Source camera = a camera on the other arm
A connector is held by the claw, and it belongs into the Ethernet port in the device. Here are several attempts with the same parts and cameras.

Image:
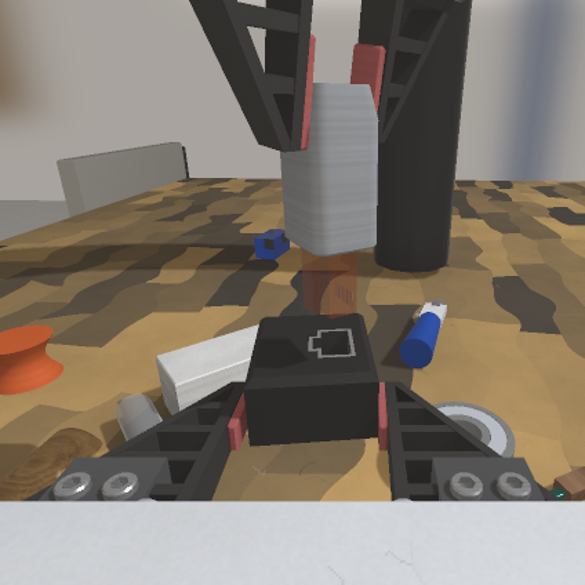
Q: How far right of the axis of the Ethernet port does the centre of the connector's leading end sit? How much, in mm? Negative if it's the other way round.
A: -1
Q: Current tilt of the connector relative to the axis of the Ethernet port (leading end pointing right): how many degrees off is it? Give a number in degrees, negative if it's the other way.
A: 0
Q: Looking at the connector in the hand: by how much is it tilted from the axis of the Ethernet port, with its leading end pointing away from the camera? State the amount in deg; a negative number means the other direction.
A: 0
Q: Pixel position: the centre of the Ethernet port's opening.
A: [335, 342]
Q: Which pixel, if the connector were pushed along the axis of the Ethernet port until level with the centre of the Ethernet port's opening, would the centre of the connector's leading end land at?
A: [332, 354]
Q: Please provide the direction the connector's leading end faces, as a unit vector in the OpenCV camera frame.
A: [0.00, 0.93, 0.37]

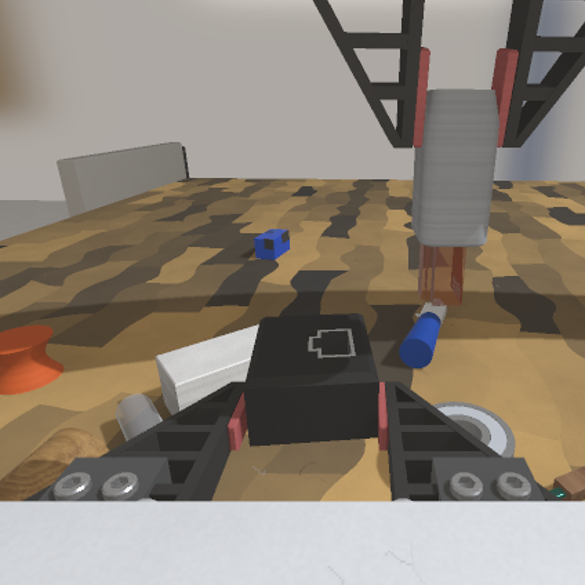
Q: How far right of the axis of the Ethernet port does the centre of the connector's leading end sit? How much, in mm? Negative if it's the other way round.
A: 25
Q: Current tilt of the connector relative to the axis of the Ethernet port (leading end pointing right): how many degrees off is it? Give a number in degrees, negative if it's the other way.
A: 0
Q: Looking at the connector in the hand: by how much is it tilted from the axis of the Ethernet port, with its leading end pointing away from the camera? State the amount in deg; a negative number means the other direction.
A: 0
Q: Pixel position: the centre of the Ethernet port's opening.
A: [335, 342]
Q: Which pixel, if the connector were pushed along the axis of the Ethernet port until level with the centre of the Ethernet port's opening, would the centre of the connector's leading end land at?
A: [438, 339]
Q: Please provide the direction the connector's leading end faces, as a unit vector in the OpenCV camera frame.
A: [0.00, 0.93, 0.37]

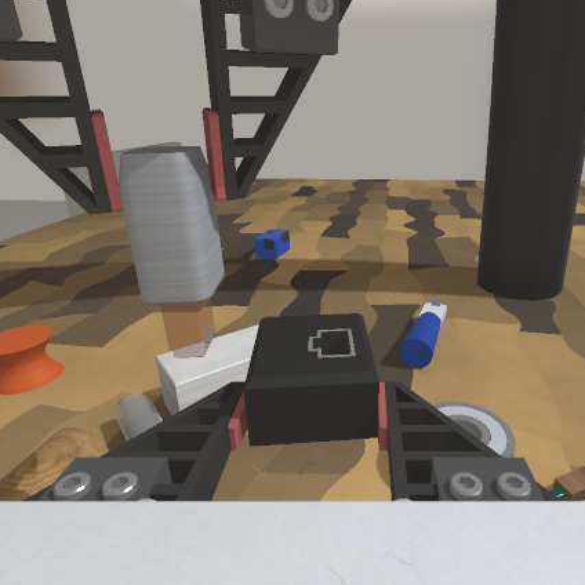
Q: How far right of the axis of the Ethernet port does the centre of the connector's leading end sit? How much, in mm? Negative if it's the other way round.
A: -33
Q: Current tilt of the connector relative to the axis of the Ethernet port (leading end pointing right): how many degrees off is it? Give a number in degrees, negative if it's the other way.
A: 1
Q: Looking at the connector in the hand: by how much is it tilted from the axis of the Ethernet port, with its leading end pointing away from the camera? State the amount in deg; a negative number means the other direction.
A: 0
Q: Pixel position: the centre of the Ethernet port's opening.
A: [335, 342]
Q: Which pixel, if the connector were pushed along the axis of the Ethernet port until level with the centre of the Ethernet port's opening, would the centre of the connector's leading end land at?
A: [196, 346]
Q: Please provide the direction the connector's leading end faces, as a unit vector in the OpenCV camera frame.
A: [0.01, 0.93, 0.37]

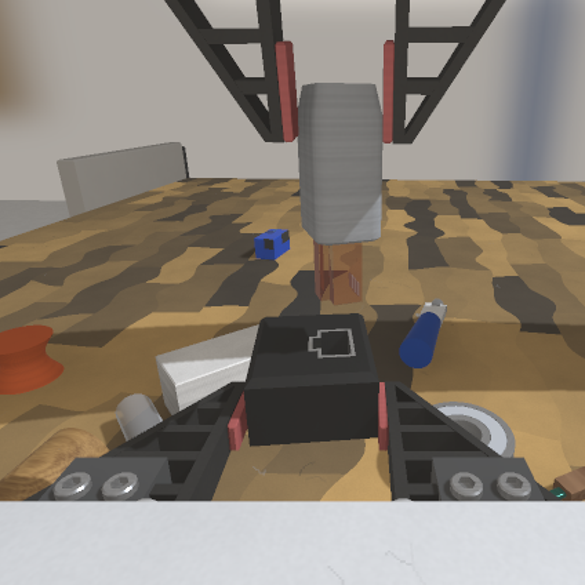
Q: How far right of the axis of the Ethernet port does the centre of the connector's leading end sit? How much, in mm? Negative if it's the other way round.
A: 1
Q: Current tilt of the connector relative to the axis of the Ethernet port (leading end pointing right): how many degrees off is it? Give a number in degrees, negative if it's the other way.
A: 0
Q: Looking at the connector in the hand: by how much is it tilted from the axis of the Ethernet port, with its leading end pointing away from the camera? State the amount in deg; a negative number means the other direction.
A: 0
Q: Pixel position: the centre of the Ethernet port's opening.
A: [335, 342]
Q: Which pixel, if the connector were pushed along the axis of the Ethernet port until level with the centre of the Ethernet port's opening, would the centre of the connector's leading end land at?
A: [341, 341]
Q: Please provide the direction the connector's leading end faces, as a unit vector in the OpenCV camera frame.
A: [0.00, 0.93, 0.37]

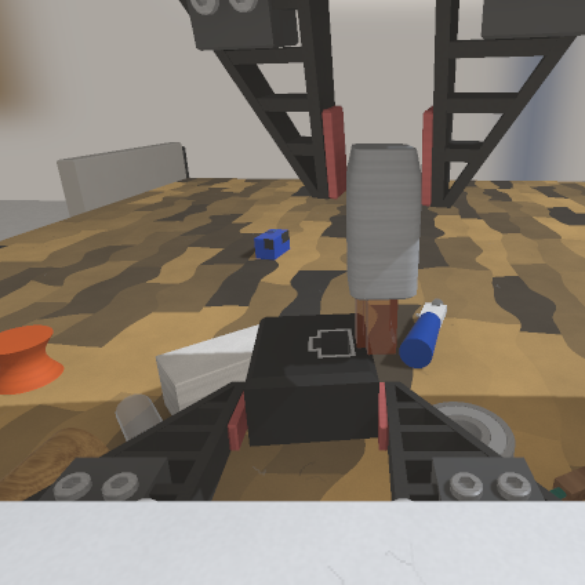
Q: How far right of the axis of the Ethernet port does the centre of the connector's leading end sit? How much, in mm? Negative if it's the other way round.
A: 11
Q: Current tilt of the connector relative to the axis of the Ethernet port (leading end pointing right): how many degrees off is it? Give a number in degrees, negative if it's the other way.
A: 0
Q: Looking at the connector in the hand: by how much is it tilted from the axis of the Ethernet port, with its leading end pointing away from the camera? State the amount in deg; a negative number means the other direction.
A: 0
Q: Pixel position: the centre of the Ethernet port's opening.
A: [335, 342]
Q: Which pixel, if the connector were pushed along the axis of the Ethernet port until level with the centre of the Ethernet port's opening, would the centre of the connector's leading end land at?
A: [378, 346]
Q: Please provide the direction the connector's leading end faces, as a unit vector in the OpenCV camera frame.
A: [0.00, 0.93, 0.37]

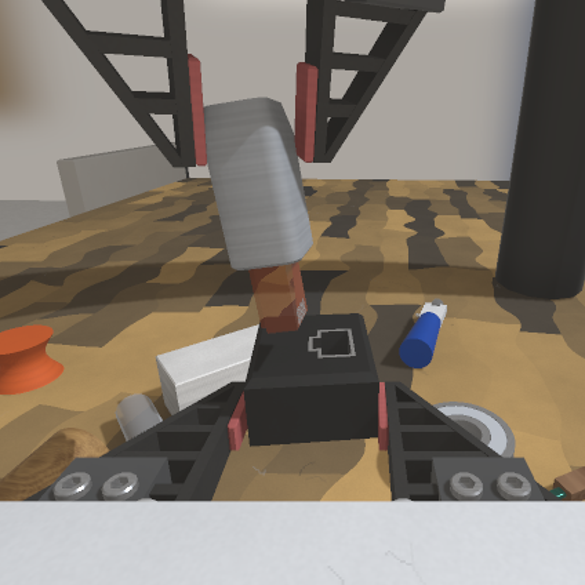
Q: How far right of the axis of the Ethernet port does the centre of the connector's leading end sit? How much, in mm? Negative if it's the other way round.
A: -11
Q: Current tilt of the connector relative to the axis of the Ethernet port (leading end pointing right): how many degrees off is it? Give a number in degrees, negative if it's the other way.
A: 8
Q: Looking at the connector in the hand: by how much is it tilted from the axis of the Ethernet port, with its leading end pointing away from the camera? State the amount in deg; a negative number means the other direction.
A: -6
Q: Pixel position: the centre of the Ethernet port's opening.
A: [335, 342]
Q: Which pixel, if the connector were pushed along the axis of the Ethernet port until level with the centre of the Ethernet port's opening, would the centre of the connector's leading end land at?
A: [290, 358]
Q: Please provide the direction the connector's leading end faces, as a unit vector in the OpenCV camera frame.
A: [0.14, 0.95, 0.29]

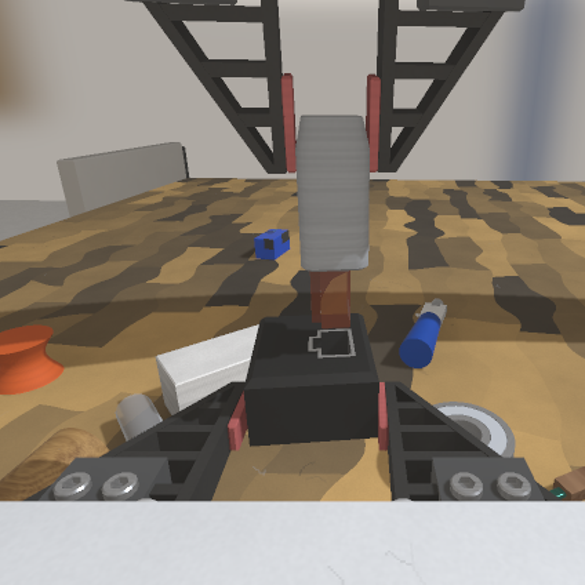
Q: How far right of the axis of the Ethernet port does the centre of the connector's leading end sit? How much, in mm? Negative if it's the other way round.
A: 0
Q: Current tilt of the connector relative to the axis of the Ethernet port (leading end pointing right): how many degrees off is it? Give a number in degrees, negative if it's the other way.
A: 0
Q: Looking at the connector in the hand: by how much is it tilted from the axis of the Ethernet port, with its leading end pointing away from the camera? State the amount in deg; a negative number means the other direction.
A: 0
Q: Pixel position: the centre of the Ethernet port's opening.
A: [335, 342]
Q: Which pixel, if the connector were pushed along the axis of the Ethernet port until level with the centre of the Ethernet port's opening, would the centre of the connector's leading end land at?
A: [335, 342]
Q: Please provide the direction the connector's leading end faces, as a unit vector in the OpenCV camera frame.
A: [0.00, 0.93, 0.37]

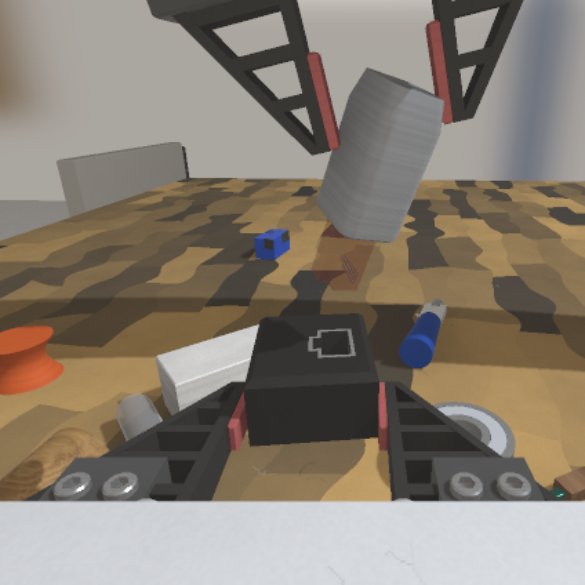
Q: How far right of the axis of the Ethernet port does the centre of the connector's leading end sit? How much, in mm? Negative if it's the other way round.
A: 0
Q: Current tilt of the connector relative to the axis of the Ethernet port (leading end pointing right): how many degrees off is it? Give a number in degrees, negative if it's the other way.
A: -18
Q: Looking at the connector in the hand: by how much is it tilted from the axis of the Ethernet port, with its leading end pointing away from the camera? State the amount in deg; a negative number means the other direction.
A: 9
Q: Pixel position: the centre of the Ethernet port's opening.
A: [335, 342]
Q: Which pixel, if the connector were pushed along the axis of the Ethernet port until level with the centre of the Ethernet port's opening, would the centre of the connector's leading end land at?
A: [335, 334]
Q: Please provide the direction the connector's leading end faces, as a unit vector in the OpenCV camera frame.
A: [-0.33, 0.82, 0.47]
